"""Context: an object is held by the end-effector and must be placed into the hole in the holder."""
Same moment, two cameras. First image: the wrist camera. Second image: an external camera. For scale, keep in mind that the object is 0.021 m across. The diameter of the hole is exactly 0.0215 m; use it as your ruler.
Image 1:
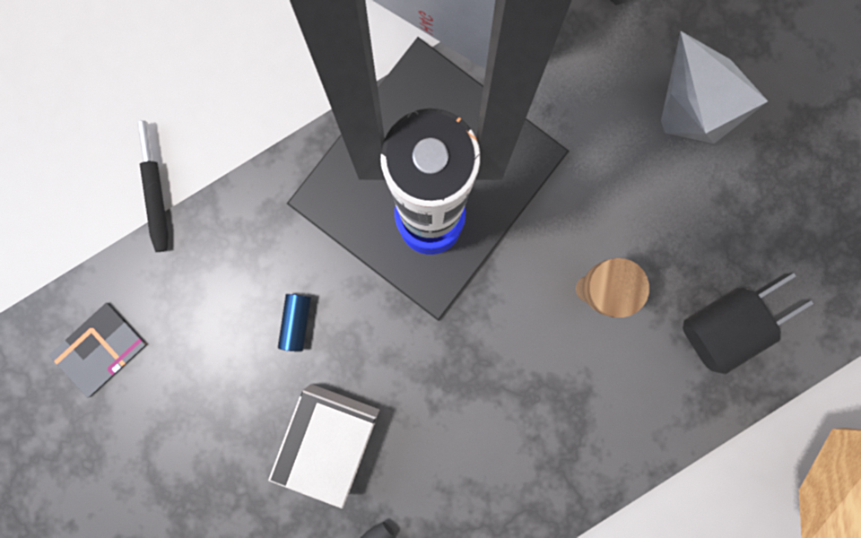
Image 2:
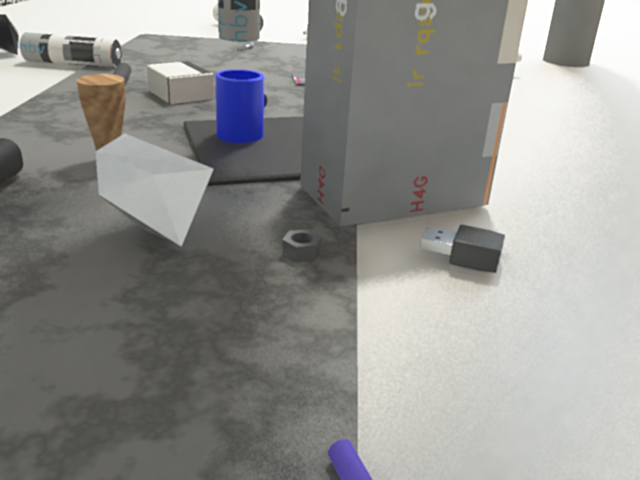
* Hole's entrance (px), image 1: [430, 213]
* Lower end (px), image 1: [430, 205]
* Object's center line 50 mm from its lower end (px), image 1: [430, 175]
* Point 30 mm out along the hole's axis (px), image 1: [430, 199]
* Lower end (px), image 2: [239, 38]
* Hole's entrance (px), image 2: [239, 74]
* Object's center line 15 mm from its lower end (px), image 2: [239, 7]
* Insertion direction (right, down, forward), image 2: [-0.05, 0.88, 0.47]
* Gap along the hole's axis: 18.5 mm
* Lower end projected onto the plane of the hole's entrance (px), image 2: [239, 74]
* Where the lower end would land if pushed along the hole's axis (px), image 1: [430, 213]
